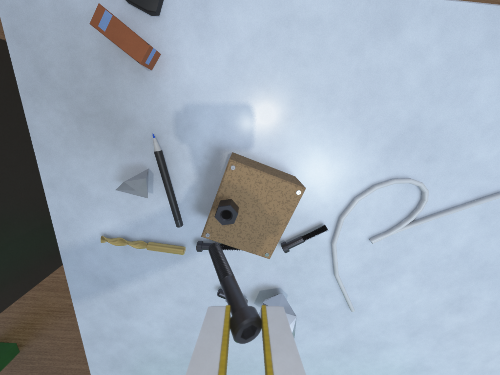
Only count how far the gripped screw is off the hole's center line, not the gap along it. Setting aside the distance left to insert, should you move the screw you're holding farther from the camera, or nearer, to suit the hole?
Nearer
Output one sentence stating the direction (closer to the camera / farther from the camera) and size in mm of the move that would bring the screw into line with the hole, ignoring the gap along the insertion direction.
Move it 2.6 mm closer to the camera.
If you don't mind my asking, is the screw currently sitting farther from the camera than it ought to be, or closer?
farther
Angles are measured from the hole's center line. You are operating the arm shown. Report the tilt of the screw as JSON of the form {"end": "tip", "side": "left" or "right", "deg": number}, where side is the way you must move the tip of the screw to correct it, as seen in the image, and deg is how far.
{"end": "tip", "side": "right", "deg": 22.0}
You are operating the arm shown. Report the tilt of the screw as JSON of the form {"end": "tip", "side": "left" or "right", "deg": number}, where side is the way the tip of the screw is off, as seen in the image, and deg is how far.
{"end": "tip", "side": "left", "deg": 22.0}
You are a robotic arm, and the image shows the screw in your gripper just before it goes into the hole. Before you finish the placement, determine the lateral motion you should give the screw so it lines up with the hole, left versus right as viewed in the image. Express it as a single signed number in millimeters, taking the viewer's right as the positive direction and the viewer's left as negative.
+3.2 mm
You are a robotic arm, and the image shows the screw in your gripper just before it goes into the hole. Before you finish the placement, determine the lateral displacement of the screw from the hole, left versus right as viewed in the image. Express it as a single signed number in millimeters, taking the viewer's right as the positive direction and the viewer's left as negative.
-3.2 mm
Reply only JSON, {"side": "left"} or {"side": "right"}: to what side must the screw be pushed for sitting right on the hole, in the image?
{"side": "right"}
